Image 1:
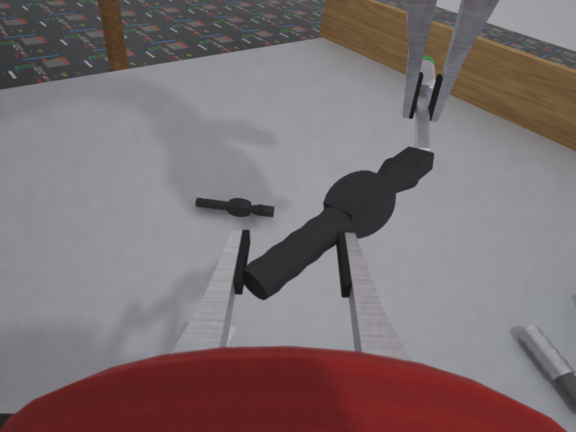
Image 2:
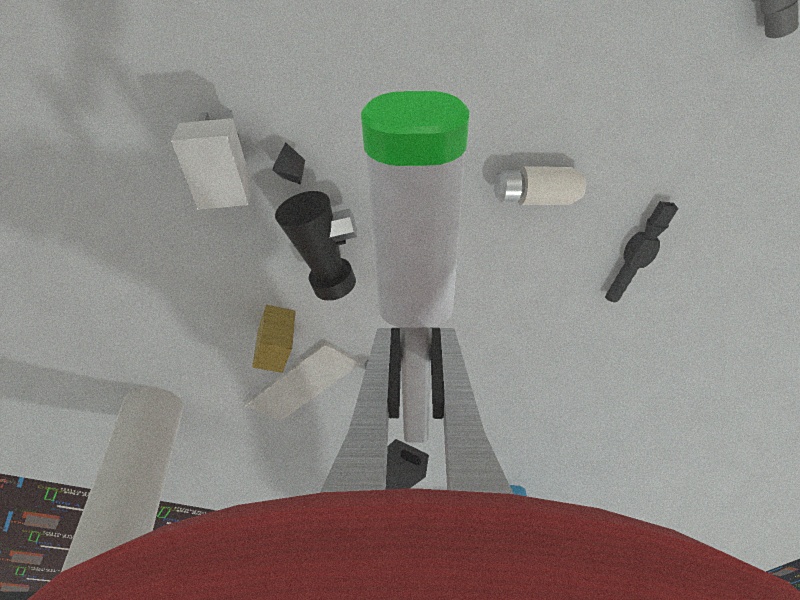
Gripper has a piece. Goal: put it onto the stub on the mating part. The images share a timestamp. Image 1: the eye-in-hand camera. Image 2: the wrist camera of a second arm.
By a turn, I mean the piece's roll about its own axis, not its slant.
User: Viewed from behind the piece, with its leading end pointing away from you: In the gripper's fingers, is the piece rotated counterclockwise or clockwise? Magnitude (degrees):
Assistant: counterclockwise, 9°

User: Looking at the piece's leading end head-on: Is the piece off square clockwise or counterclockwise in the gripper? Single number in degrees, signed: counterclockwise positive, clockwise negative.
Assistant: -9

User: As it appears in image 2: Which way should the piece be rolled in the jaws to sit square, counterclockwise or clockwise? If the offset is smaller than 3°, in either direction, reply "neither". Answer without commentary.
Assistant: counterclockwise

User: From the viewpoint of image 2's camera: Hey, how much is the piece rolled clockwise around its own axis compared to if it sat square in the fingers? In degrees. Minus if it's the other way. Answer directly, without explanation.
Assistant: +9
